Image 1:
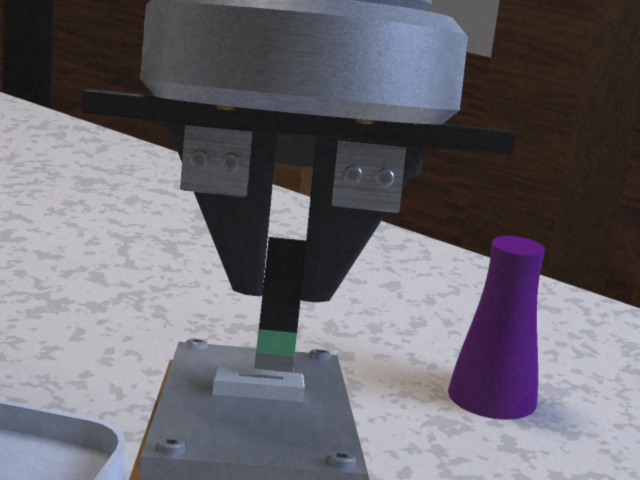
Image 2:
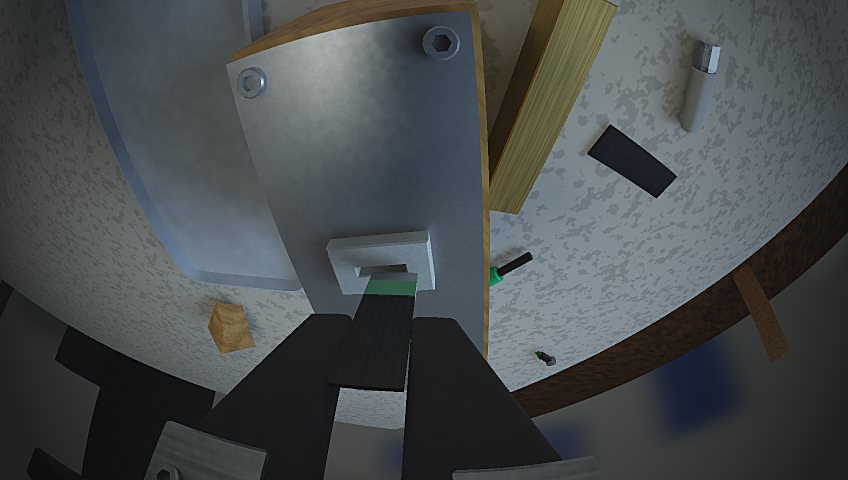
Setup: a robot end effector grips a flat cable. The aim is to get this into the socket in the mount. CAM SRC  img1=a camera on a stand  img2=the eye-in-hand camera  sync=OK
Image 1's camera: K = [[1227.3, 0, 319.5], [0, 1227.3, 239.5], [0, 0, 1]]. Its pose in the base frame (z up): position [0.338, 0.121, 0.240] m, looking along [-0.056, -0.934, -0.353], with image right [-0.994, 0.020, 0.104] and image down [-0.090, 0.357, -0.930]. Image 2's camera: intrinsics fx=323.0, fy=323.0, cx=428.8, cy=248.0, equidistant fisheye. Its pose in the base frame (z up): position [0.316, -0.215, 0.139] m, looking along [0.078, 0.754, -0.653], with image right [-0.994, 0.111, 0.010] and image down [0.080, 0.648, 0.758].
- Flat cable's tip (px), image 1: [273, 370]
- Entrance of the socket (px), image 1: [259, 375]
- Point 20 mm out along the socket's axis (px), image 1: [266, 298]
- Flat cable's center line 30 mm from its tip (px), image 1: [286, 254]
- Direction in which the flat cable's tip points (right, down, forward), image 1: [-0.10, 0.99, -0.14]
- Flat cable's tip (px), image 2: [395, 274]
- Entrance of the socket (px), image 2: [381, 271]
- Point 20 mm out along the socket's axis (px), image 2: [367, 342]
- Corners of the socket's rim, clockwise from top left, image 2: [355, 268], [405, 264], [406, 273], [358, 276]
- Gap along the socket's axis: 1.7 mm
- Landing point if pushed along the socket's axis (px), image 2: [396, 269]
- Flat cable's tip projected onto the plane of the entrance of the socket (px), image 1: [273, 376]
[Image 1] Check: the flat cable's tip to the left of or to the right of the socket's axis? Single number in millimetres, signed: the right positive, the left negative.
3.4
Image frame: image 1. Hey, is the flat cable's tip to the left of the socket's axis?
No
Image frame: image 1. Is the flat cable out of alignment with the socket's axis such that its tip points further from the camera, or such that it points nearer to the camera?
Nearer
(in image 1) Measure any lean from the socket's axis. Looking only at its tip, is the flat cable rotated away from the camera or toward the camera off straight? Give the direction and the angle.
Toward the camera, 15°
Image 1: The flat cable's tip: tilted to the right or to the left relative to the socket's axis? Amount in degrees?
Left, 1°
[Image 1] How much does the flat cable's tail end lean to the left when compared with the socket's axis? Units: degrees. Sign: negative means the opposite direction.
-1
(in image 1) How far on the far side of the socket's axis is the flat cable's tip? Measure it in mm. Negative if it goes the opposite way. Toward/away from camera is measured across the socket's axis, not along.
0.2
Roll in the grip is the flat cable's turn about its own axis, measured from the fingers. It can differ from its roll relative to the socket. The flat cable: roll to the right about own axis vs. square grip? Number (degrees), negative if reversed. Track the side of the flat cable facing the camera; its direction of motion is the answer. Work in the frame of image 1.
0
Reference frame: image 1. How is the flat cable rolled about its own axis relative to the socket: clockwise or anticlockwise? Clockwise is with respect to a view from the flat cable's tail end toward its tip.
Clockwise
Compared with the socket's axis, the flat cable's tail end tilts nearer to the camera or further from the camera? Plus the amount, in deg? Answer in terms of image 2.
Nearer, 15°
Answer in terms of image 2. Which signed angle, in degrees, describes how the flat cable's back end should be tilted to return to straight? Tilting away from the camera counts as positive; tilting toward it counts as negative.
+15°
